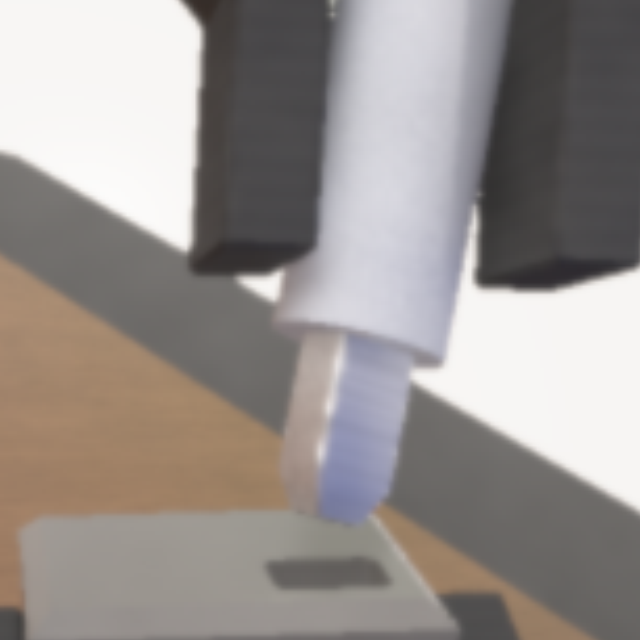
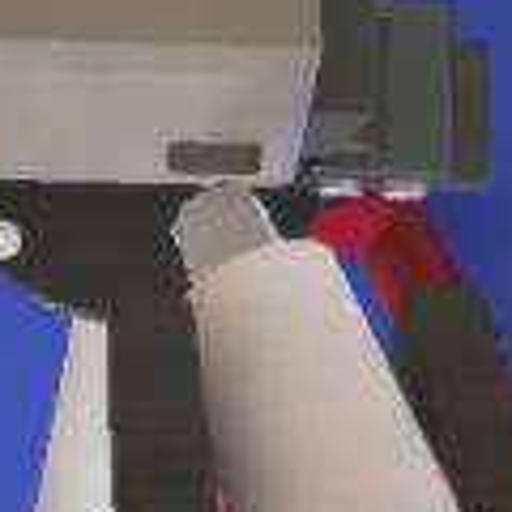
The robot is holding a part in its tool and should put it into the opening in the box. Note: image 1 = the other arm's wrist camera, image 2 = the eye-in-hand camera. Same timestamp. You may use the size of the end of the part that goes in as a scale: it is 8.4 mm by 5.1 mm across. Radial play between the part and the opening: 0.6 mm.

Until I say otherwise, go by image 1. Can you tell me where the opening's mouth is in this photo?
(327, 573)
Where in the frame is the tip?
(326, 519)
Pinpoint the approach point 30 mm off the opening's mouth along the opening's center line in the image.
(348, 201)
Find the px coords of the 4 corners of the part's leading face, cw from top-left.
(289, 511), (317, 514), (363, 526), (334, 522)
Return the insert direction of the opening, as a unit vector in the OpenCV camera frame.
[0.03, 0.94, 0.34]
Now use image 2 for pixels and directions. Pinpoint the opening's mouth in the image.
(214, 158)
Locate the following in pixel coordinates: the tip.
(211, 200)
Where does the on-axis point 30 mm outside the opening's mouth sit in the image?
(216, 452)
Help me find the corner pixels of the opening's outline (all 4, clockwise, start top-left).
(167, 141), (265, 143), (260, 176), (165, 173)
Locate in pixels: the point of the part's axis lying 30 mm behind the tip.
(305, 429)
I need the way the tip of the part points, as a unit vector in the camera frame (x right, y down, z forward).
[-0.20, -0.58, 0.79]
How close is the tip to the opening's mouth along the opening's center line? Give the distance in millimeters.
4.7 mm
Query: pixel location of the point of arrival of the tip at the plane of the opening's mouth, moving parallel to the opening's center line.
(211, 158)
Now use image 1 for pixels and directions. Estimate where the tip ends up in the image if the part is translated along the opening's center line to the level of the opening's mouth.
(323, 573)
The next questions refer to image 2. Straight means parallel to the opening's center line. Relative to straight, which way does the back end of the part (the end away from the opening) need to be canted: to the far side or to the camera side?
Far side
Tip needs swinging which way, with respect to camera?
Toward the camera.
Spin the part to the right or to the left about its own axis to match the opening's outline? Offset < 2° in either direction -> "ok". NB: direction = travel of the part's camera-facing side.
Right
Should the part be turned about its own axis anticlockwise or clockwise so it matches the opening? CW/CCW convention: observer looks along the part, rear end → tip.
Clockwise
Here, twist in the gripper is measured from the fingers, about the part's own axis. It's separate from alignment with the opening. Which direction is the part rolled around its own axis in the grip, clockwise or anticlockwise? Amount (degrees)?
Anticlockwise, 31°
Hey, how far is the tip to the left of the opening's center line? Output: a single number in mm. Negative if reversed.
+0.3
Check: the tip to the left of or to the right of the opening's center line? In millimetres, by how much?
Left, 0.3 mm
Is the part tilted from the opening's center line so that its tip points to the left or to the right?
Left
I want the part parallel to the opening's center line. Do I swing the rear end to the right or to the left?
Left
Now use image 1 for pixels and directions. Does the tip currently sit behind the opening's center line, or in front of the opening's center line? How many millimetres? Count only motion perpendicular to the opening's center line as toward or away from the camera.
In front, 0.1 mm
